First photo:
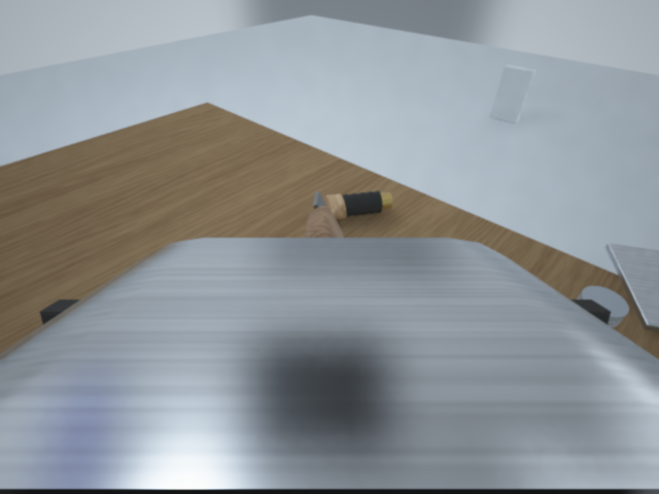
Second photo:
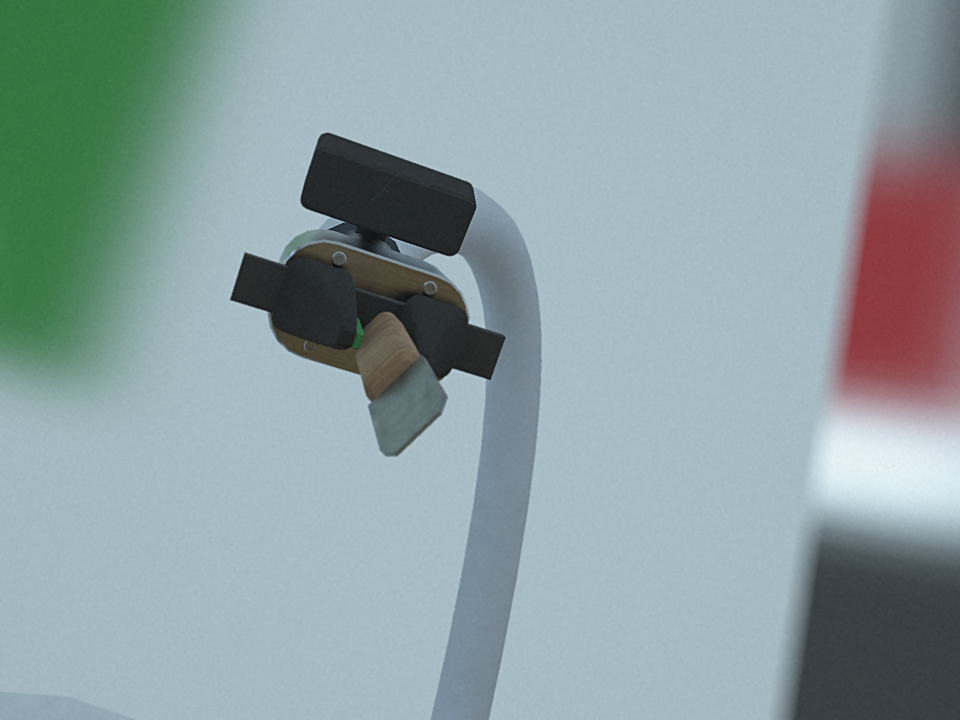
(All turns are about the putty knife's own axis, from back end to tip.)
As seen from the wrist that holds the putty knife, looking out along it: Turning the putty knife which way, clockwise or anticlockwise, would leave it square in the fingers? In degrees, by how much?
28° clockwise
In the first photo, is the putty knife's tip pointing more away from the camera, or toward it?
Away
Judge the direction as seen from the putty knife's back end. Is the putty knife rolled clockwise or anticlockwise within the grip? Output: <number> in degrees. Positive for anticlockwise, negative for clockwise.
28
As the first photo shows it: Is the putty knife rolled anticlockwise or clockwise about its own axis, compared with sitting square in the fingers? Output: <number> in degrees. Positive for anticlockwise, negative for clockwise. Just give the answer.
28
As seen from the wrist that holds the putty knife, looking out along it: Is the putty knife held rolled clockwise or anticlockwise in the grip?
Anticlockwise
